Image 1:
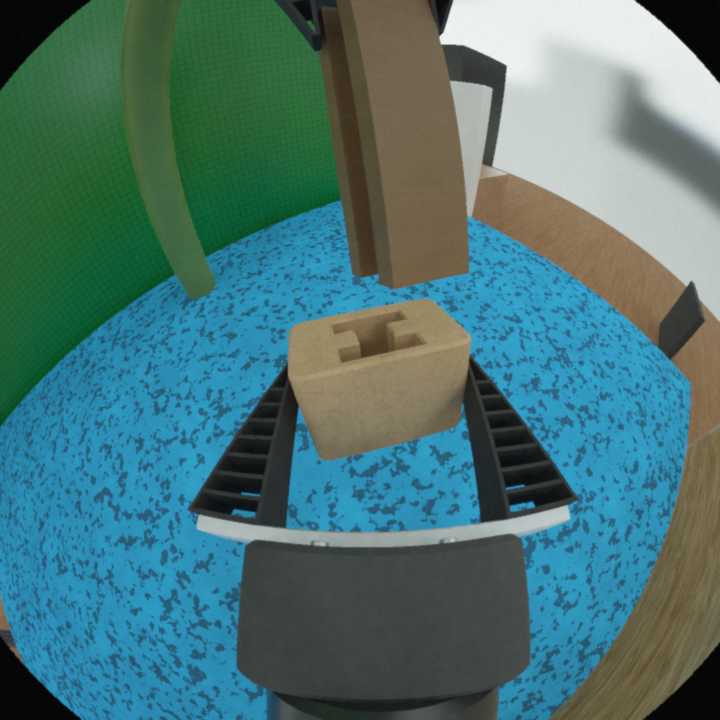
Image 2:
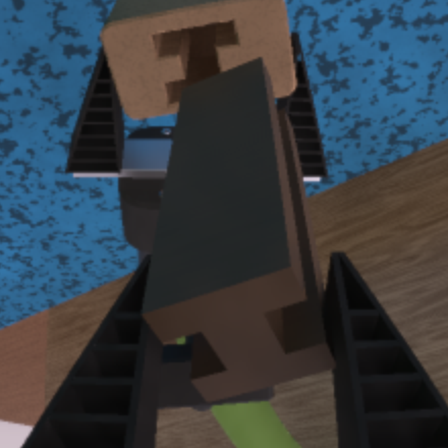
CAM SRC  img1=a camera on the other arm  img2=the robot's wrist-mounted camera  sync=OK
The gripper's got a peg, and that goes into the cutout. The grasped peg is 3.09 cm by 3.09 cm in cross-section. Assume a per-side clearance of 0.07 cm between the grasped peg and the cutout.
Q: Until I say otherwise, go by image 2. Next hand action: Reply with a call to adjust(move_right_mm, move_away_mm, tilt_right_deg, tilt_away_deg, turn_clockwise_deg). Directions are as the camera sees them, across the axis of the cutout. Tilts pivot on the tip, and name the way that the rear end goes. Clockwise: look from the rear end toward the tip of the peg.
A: adjust(-15.1, -5.4, 1, 5, 14)
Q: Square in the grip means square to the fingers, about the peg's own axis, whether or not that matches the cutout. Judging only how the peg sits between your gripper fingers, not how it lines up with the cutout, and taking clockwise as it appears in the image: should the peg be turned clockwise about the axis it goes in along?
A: Yes
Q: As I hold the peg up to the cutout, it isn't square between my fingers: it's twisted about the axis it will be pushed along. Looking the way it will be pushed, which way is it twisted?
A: Counterclockwise
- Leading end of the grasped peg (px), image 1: [408, 272]
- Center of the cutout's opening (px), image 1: [373, 331]
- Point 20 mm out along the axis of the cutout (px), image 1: [368, 287]
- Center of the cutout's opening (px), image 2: [200, 64]
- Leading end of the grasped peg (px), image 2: [238, 108]
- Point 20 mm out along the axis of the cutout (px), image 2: [198, 87]
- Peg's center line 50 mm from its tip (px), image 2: [240, 178]
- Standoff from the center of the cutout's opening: 26 mm
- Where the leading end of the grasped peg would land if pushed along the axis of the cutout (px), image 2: [237, 77]
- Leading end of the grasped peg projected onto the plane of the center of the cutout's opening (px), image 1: [411, 334]
